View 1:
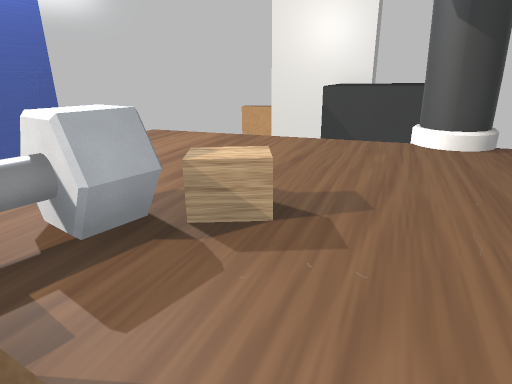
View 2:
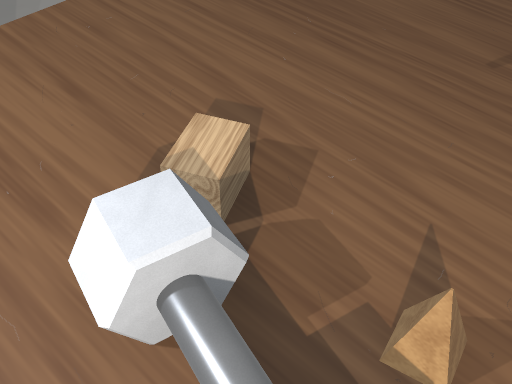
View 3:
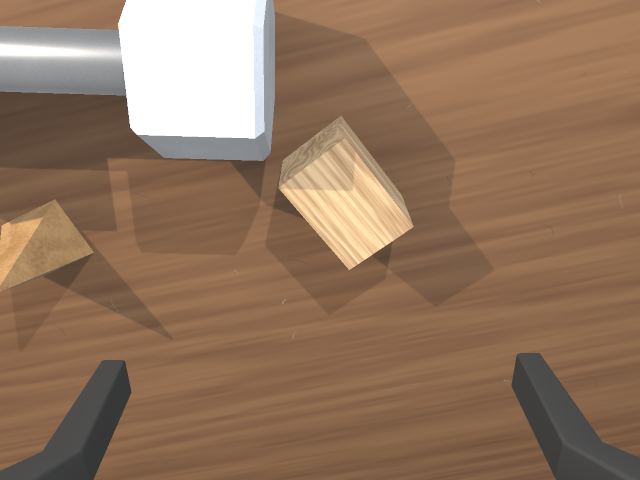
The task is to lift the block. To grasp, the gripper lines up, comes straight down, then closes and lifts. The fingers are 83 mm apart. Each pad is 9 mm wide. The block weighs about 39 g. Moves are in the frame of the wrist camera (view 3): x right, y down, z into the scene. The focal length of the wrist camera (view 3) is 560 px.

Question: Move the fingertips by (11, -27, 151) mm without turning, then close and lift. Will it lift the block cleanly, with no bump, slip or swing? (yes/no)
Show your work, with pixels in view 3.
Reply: Open fingertips: (258, 244) and (429, 241)
Their height above the table: 13 mm
Way in: clear.
The fingers overlap it by 24 mm from their tips.
They meet a corner or a slope.
That's too steep for friction to hold.
Answer: no

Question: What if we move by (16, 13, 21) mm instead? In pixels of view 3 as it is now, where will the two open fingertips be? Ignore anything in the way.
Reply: (220, 408) and (549, 402)

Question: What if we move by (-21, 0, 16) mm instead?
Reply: (66, 361) and (406, 355)

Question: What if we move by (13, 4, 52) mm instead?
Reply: (227, 347) and (497, 342)

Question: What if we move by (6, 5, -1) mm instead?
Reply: (154, 399) and (542, 393)
